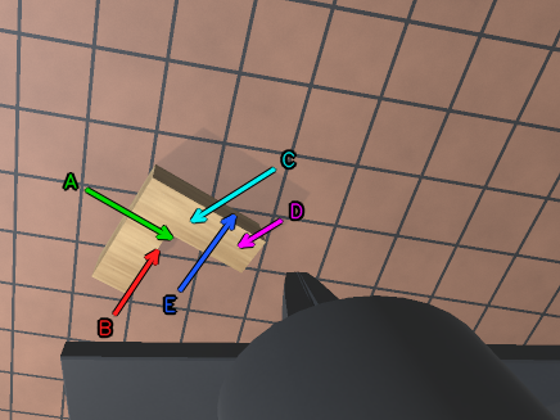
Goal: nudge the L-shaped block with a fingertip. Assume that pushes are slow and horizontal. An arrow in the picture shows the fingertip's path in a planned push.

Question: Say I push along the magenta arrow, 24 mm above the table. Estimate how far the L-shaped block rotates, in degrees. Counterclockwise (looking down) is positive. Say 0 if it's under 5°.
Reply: -14

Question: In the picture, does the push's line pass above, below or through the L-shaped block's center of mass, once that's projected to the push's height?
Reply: Below it

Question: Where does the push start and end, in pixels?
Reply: From [280, 221] to [240, 245]
